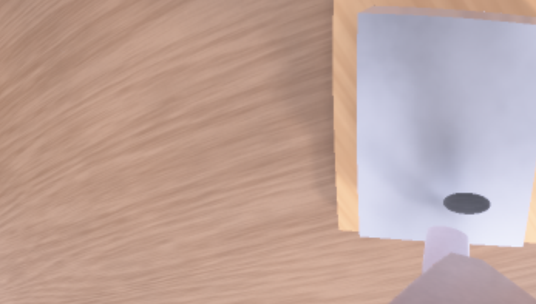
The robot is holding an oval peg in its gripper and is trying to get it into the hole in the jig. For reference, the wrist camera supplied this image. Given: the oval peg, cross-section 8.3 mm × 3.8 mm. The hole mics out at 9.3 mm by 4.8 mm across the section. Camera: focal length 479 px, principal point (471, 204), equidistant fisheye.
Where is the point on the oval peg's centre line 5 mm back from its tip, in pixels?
(447, 250)
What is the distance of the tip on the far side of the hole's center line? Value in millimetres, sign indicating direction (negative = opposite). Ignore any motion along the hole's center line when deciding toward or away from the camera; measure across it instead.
4
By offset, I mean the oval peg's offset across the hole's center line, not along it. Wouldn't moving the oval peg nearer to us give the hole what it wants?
Yes
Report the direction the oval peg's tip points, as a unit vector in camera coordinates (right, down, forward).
[-0.01, -0.48, 0.88]
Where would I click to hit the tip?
(447, 235)
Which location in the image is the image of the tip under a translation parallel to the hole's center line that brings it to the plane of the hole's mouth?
(448, 220)
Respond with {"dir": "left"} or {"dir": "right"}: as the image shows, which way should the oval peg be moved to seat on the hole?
{"dir": "right"}
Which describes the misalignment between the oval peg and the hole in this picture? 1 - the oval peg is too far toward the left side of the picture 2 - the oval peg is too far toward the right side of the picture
1
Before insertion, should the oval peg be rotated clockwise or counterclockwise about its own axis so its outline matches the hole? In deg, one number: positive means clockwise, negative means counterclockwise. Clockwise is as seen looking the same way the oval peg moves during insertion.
-12
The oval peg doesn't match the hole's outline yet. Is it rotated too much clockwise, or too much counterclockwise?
It's rotated too much clockwise.
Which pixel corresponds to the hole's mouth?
(466, 203)
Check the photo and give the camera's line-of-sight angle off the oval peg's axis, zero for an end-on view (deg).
32°
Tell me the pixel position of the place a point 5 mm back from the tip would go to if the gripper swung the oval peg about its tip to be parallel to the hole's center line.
(447, 250)
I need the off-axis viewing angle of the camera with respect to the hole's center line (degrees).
28°
